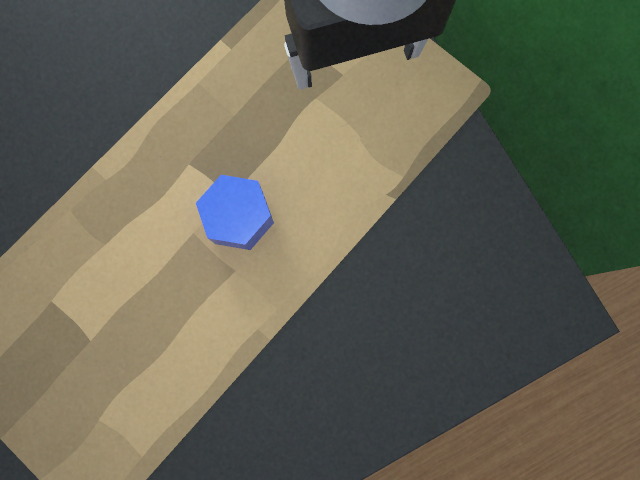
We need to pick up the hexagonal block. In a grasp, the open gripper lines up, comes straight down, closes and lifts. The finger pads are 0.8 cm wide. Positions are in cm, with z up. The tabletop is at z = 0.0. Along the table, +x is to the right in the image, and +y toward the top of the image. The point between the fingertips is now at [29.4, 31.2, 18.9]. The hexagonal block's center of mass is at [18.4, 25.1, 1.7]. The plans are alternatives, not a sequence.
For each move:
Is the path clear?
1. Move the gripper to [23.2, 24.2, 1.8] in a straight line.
No
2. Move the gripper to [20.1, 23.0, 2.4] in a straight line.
No
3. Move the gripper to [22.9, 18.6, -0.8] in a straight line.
No
